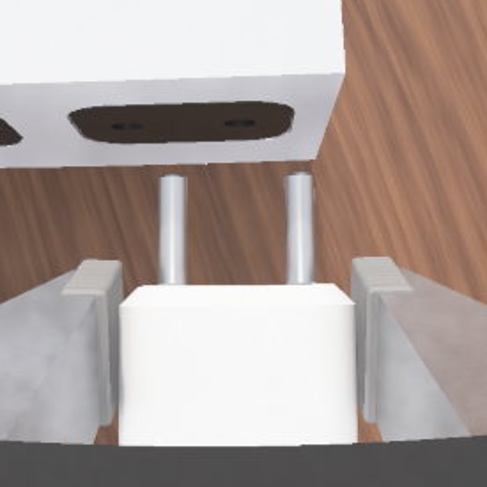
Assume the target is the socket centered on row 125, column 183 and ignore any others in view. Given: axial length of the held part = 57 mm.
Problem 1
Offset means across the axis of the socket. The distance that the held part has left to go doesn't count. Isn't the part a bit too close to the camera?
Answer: Yes

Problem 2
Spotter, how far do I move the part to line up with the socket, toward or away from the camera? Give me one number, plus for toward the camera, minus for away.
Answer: -14.5 mm

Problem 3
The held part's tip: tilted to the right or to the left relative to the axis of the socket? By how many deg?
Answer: 1° right
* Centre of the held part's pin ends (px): (235, 174)
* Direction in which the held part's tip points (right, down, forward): [0.00, -0.96, 0.28]
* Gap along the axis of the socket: 11.2 mm
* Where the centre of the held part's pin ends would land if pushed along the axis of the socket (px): (233, 102)
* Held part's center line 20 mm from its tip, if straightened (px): (239, 307)
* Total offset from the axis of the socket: 16.7 mm
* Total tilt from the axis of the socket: 2°
